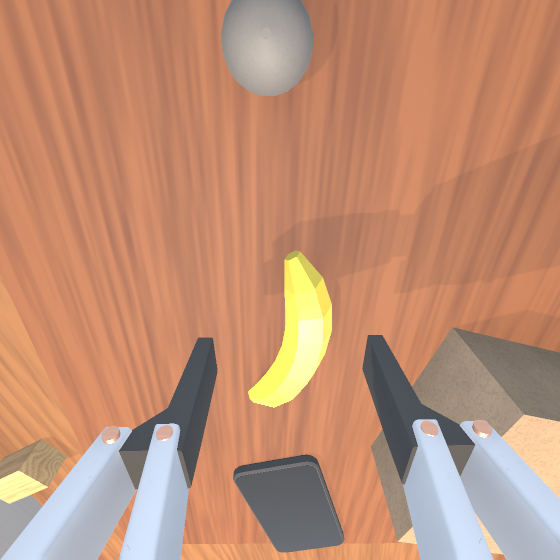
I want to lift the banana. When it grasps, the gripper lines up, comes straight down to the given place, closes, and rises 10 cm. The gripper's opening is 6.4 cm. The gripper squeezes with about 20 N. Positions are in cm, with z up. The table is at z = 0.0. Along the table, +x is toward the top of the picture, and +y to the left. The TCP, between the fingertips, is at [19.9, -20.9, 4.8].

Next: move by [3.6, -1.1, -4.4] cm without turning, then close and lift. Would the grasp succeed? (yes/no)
no

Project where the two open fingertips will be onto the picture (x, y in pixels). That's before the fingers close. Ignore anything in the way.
[245, 238] and [374, 237]
